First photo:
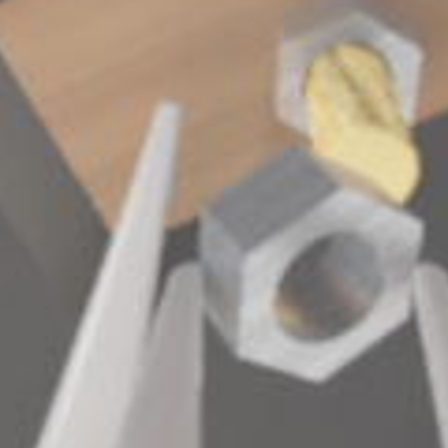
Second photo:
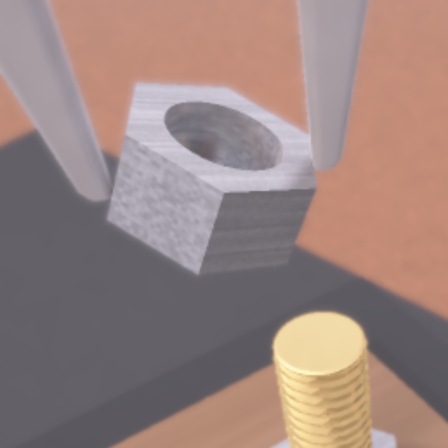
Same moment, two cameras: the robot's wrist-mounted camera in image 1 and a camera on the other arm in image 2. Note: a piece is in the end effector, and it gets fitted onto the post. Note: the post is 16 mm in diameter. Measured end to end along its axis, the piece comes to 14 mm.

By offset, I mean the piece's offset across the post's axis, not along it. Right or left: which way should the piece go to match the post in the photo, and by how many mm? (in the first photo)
Right, 14.0 mm
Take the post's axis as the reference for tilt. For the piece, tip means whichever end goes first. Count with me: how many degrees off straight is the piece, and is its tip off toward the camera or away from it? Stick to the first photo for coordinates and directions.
5 degrees, toward the camera.
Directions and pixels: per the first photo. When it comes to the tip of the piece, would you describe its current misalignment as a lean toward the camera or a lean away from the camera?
Toward
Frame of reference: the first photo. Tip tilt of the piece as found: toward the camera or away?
As found, the tip is tilted 5° toward the camera.
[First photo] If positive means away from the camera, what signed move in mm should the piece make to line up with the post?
+6.2 mm
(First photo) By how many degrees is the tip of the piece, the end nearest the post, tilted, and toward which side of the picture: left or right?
24° to the left
